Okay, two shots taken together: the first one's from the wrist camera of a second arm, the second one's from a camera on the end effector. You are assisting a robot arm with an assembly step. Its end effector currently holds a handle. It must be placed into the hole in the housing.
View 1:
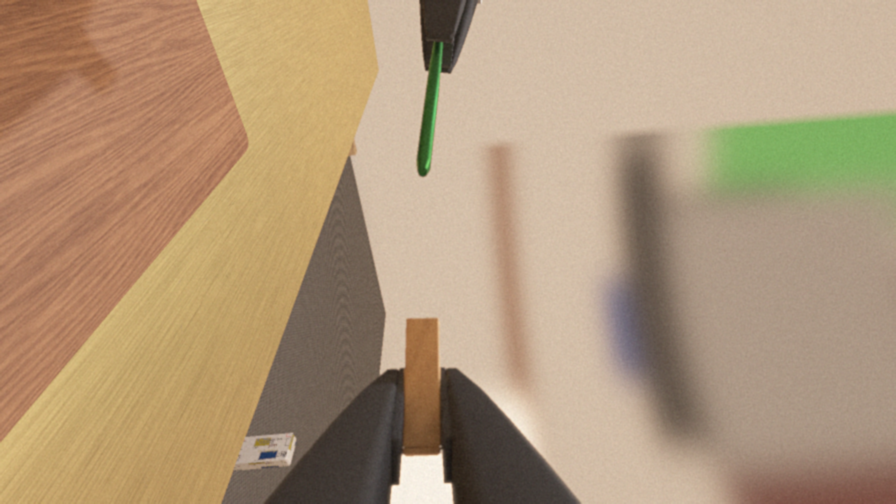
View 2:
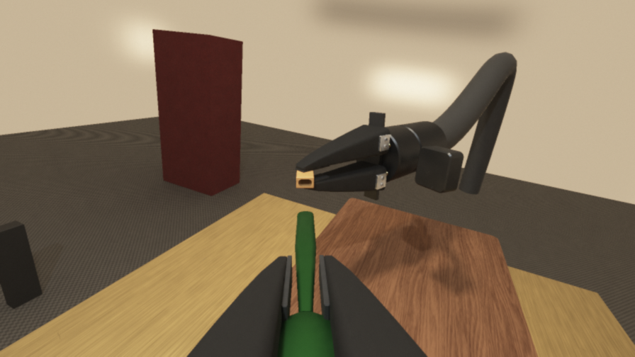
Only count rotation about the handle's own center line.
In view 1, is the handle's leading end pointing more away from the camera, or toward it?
toward
